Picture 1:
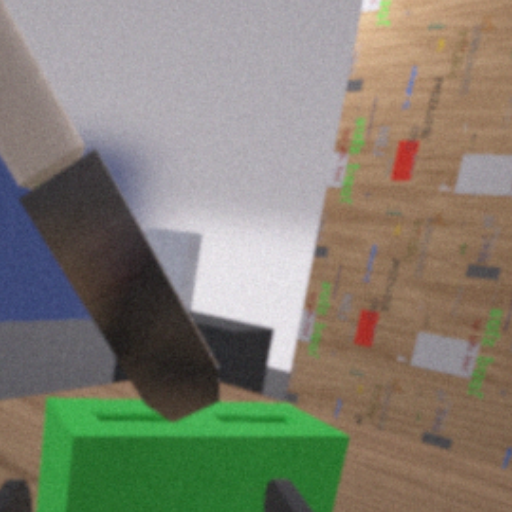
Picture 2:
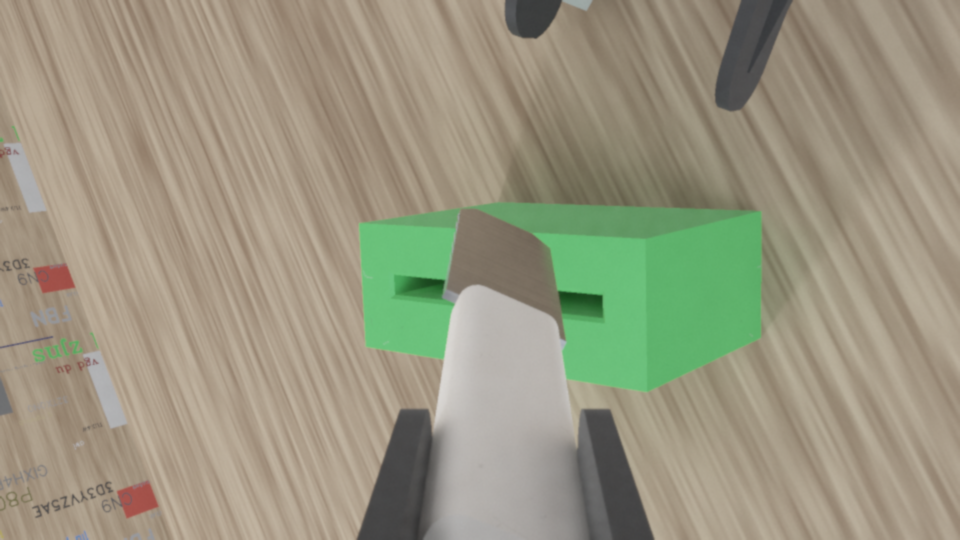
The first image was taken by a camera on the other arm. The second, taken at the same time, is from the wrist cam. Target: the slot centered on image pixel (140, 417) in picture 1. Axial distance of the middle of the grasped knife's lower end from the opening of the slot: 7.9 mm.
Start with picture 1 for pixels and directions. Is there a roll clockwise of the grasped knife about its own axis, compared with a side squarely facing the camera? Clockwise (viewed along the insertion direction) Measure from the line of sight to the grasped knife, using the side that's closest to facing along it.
Yes

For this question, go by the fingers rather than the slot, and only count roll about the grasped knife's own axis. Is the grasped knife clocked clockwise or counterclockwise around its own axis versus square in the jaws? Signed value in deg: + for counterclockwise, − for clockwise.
-25

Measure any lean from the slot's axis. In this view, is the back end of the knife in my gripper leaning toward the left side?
Yes

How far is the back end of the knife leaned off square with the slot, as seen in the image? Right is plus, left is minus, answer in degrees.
-36°

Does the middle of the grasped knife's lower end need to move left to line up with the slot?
Yes

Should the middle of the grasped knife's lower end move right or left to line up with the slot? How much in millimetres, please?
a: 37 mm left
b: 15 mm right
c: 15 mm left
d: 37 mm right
c

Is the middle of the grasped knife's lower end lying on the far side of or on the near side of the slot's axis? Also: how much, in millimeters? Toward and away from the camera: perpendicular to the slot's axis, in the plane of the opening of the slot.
Near side, 14 mm

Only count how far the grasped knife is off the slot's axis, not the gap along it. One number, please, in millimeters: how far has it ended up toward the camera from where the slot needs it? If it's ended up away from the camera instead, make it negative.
+14 mm

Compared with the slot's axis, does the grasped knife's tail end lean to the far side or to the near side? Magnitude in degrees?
Near side, 10°

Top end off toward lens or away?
toward

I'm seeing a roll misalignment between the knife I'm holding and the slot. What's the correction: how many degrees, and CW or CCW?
29° CCW

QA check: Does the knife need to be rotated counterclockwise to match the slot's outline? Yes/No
Yes

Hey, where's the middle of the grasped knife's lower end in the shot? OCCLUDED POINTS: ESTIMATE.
(196, 412)

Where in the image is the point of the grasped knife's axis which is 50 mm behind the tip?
(95, 239)

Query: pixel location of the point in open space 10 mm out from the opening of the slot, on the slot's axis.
(145, 383)

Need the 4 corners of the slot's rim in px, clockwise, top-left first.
(96, 413), (176, 414), (183, 420), (101, 419)

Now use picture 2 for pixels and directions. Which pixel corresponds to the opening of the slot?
(554, 302)

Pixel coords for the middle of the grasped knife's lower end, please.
(504, 222)

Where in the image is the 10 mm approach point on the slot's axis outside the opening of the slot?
(528, 310)

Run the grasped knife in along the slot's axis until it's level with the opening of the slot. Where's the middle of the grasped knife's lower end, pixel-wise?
(525, 219)

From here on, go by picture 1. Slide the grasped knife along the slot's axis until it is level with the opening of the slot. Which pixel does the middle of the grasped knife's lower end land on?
(191, 440)

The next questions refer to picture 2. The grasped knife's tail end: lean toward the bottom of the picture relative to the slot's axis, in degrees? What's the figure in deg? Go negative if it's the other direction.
+16
